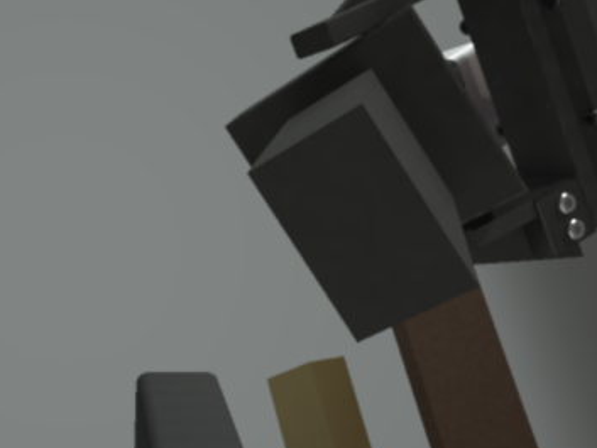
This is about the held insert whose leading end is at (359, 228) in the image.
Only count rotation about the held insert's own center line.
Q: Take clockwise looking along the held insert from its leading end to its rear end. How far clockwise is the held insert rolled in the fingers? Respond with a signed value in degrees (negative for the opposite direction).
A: -11
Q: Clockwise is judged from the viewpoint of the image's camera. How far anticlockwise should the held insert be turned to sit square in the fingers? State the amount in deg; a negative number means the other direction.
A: -11
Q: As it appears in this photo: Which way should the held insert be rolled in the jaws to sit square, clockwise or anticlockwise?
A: Clockwise
